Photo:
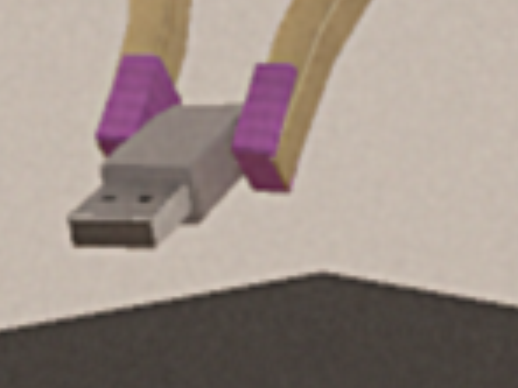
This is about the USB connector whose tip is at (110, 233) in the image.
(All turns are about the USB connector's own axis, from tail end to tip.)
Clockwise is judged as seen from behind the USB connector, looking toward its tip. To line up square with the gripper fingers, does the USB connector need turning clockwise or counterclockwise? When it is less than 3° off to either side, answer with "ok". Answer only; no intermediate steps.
counterclockwise
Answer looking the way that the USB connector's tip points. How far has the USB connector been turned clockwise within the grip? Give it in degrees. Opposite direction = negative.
4.9
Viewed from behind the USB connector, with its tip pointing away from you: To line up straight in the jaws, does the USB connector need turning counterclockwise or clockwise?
counterclockwise
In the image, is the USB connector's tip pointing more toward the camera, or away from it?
toward
